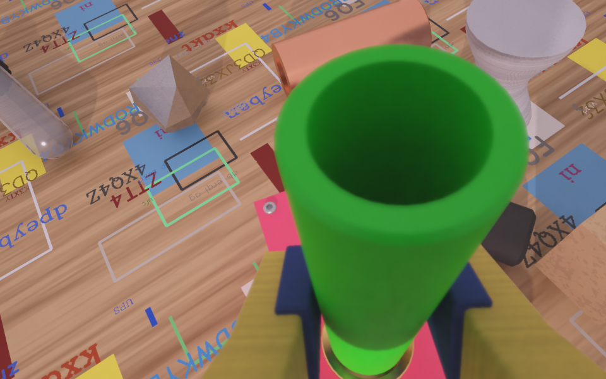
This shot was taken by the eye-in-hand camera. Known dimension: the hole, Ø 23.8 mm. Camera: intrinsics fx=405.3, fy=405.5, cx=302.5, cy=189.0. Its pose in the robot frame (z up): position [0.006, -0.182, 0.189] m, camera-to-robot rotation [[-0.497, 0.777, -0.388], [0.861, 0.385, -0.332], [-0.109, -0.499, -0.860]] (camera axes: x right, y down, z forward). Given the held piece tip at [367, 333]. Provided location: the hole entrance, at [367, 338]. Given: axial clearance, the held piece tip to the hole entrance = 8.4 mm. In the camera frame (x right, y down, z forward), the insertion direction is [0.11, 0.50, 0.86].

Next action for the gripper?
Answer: It's lined up and straight, so push it straight in.

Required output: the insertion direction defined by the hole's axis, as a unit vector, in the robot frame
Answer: [0.00, 0.00, -1.00]

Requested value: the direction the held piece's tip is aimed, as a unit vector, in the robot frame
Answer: [0.00, 0.00, -1.00]

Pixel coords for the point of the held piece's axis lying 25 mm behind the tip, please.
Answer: [369, 313]

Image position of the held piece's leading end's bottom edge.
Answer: [370, 375]

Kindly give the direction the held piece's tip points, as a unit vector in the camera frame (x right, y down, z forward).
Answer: [0.11, 0.50, 0.86]

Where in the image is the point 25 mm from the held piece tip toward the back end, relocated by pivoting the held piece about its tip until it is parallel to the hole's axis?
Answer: [369, 313]

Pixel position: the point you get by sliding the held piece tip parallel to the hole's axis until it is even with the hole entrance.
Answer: [366, 338]
